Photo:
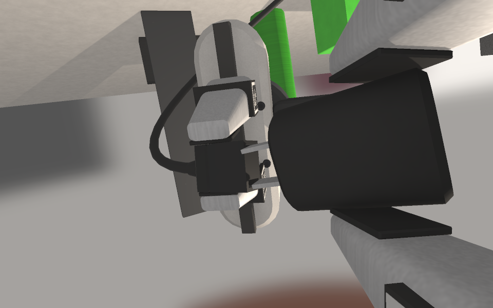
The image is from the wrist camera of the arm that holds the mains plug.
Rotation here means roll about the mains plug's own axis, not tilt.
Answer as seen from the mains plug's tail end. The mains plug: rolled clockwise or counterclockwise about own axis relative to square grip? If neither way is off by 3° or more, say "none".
counterclockwise

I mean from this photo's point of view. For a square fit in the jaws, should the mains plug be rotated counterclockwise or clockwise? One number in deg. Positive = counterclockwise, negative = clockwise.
-14
